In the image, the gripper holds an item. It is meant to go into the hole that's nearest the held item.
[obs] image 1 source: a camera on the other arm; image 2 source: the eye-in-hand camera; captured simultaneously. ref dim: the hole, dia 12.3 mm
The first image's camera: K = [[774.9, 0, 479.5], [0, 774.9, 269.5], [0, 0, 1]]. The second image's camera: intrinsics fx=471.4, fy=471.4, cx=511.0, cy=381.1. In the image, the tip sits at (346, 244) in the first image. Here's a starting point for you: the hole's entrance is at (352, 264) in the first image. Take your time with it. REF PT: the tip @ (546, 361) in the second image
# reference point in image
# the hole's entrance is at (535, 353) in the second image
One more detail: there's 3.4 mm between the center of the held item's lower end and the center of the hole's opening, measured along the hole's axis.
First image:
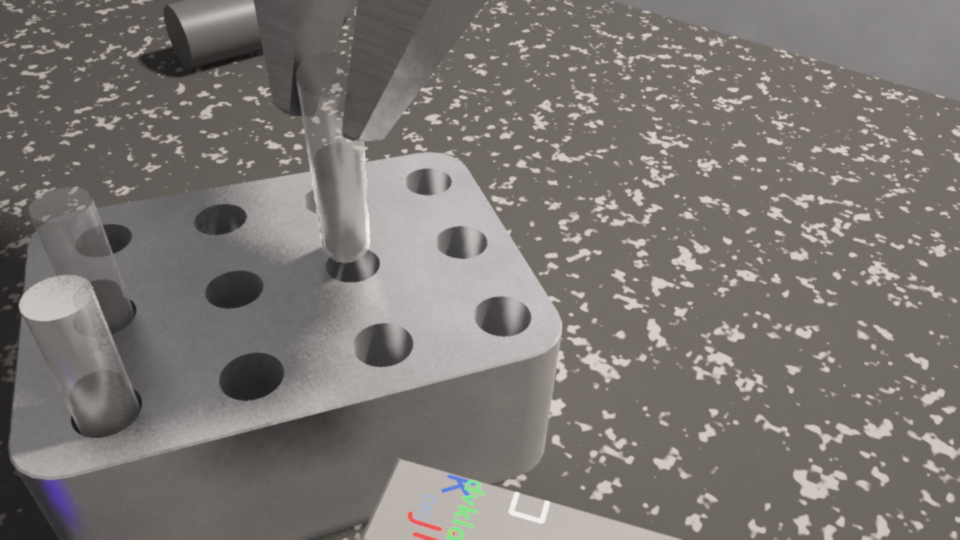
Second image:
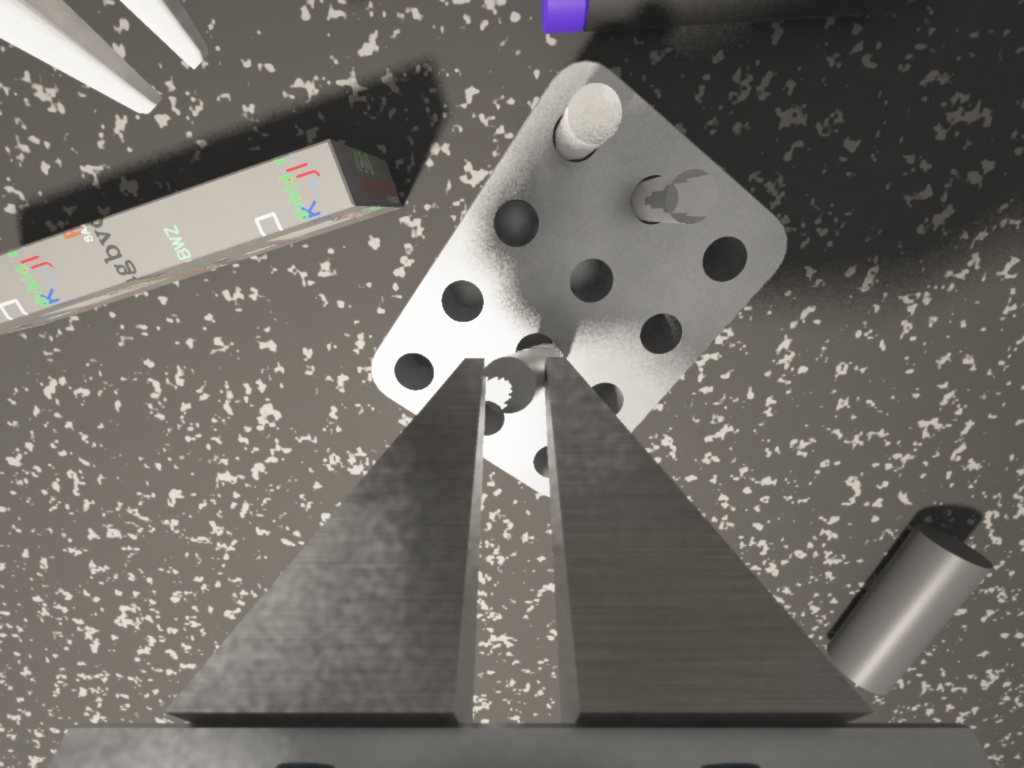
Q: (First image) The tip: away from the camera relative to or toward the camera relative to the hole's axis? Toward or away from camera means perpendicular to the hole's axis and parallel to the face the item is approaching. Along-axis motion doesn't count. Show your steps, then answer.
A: The first image: tip at (346, 244), hole at (352, 264)
The second image: tip at (546, 361), hole at (535, 353)
Let g be the gap along the axis, d the offset away from the first image's camera, and s the offset to the right in the first image
s ≈ -1.1 mm
In the first image it looks 4.7 mm out along the axis: 0.76 g + 0.65 d = 4.7
In the second image it looks 2.7 mm across the axis (right is positive): 0.58 d - 0.82 s = 2.7
Solving: g = 3.5 mm, d = 3.1 mm
Answer: Away
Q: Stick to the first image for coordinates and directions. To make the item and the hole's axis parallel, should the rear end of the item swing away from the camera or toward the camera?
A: Away
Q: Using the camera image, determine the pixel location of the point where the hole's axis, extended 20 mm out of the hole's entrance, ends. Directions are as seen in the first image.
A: (346, 192)
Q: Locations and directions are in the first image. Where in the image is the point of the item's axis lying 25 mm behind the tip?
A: (338, 174)
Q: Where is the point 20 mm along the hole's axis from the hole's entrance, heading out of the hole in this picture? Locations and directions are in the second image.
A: (539, 375)
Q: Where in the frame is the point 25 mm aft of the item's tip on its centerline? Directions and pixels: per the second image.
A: (532, 370)
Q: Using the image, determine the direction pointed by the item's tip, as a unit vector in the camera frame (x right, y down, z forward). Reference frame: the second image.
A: [0.21, -0.13, 0.97]
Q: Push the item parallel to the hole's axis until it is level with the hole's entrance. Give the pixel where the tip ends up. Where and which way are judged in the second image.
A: (545, 358)
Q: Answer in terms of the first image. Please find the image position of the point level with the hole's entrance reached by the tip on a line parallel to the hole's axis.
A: (347, 256)
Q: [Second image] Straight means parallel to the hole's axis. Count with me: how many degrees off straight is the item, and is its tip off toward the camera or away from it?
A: 14 degrees, away from the camera.
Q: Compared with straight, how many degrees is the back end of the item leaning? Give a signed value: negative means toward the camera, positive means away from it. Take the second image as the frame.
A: -14°
